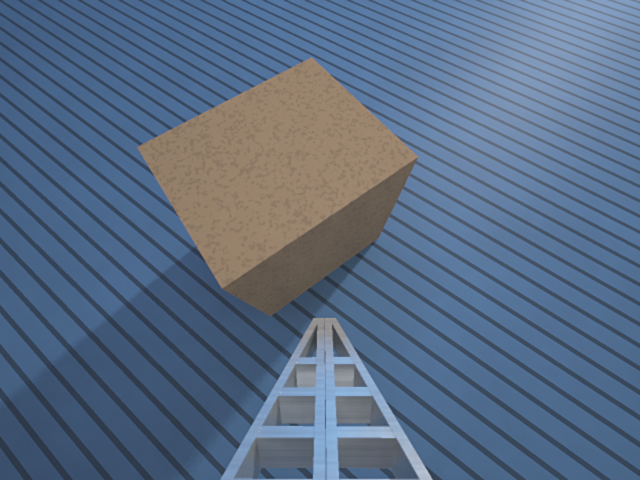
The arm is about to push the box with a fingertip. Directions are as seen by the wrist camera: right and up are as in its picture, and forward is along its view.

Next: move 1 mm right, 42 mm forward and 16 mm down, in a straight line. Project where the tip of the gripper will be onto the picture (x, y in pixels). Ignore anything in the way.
(324, 333)

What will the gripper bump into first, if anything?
Nothing

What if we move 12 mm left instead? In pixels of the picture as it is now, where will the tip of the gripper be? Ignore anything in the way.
(294, 328)

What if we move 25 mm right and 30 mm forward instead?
(372, 309)

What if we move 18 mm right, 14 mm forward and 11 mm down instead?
(363, 343)
